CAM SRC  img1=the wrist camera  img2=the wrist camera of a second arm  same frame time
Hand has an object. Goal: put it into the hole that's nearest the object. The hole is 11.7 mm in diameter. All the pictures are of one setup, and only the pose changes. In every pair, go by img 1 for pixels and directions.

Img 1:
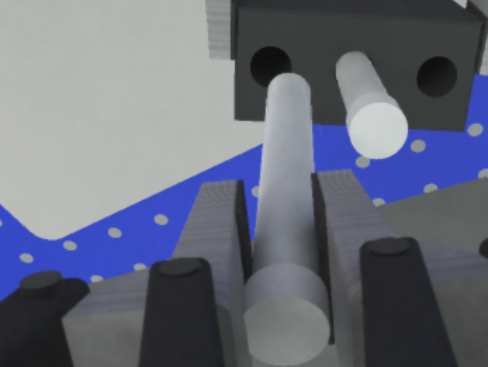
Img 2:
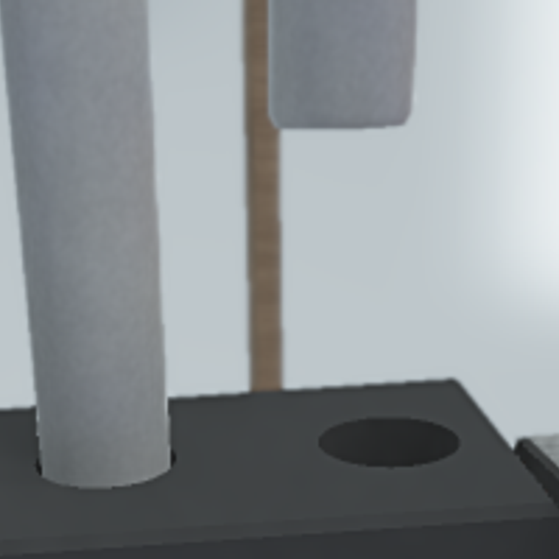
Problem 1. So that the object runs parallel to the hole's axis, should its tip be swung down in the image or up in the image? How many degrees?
down, 5°

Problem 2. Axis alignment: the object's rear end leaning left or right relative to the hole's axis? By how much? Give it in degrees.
left, 2°

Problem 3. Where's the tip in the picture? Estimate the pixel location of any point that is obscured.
(289, 92)

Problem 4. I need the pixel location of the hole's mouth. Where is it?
(270, 67)

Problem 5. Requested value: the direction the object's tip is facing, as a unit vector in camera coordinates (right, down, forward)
[-0.02, -0.58, 0.82]

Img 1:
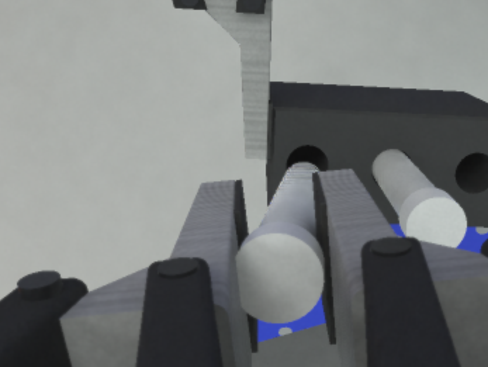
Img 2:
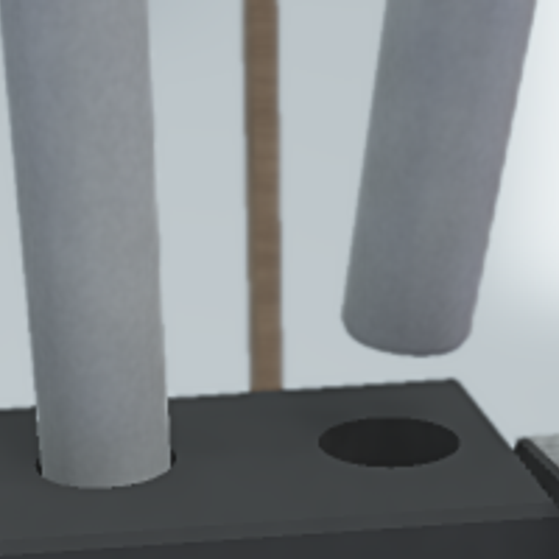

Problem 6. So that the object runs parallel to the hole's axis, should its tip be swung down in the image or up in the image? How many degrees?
up, 6°

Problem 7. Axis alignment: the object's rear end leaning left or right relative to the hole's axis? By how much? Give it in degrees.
left, 6°

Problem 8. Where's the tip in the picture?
(303, 182)

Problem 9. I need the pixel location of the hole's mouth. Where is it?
(307, 166)

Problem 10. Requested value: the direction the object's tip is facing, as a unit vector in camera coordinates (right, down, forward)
[0.02, -0.27, 0.96]

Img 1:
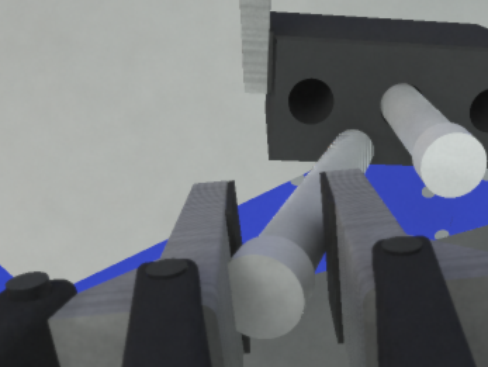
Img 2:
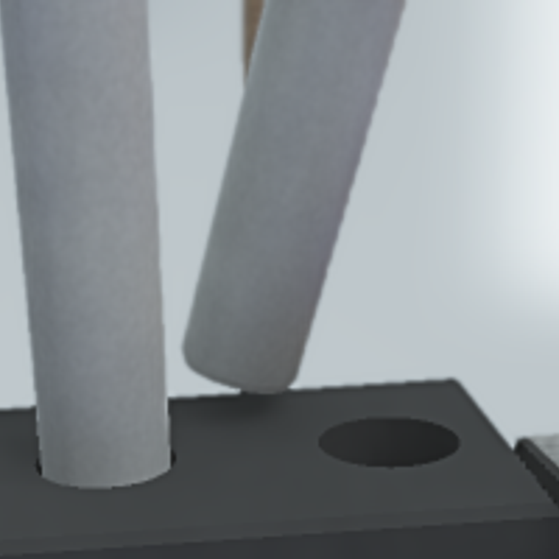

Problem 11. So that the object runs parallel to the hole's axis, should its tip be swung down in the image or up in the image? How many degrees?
up, 3°

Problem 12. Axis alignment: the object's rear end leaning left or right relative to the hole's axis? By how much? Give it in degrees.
left, 15°

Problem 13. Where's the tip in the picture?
(353, 149)

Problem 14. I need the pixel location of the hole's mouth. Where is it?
(311, 101)

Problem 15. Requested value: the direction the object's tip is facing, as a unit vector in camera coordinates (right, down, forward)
[0.19, -0.38, 0.90]

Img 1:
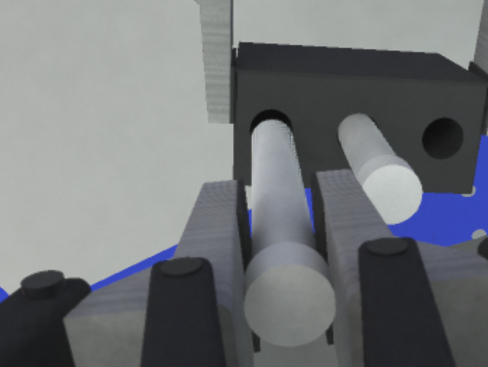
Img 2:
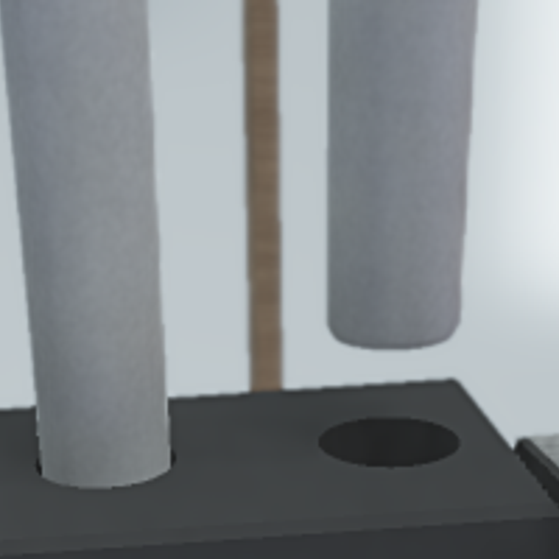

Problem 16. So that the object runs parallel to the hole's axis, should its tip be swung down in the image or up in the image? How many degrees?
0°

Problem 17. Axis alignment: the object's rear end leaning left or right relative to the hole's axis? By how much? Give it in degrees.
0°

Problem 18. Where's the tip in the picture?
(272, 139)

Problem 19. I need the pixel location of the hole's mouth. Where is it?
(271, 131)

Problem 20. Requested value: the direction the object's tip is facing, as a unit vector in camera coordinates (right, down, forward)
[-0.08, -0.42, 0.90]
